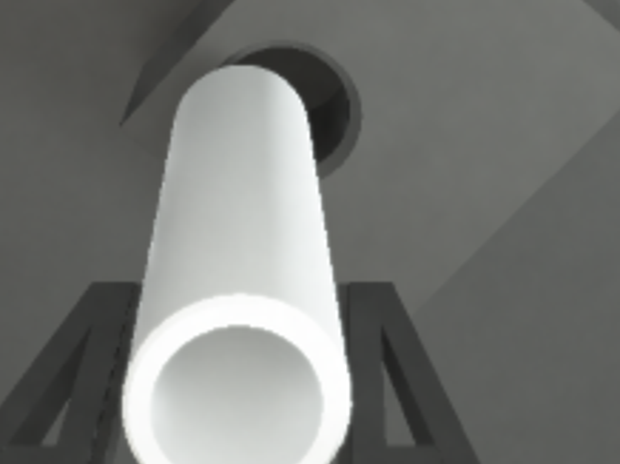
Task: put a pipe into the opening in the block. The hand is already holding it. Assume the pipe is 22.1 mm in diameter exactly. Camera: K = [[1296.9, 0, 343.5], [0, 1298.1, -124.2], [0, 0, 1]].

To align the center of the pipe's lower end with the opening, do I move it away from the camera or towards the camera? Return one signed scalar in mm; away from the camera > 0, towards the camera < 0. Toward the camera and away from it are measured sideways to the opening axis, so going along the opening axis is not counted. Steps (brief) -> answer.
Tip at (241, 130), opening at (281, 115)
Gap along the axis ≈ 2.8 mm
Pushed straight in, it lands at (242, 123)
Its miss has a component of 12.6 px away from the camera
Scale that way ≈ 5.53 px/mm
Offset = 12.6 / 5.53 = 2.3 mm
So: -2.3
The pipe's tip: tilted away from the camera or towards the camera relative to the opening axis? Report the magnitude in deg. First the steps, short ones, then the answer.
If it were straight, the pipe would be seen about 26° from end-on
It's seen about 17° from end-on
Its rear end leans 26 - 17 = 9° towards the camera, so its tip points away from the camera
So: Away, 9°
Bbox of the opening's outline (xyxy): [212, 51, 349, 178]
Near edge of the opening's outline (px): (290, 52)
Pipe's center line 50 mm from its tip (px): (239, 248)
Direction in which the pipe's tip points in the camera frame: [-0.07, -0.10, 0.99]
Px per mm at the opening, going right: 6.0
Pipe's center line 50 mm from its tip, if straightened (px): (210, 303)
